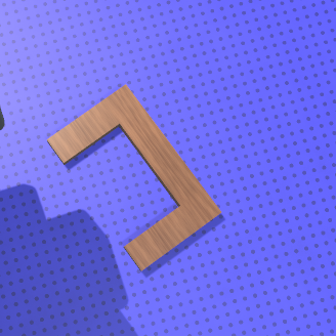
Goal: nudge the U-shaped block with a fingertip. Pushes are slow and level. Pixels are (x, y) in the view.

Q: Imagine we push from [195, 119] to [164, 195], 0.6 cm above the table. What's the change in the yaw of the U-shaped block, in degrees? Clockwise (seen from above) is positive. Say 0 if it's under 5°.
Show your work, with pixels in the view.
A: In the view, it goes mostly down.
The center of mass is at [142, 169].
The push's line passes right of the center of mass.
Pushing down, right of the center of mass, turns it clockwise.
Answer: 24
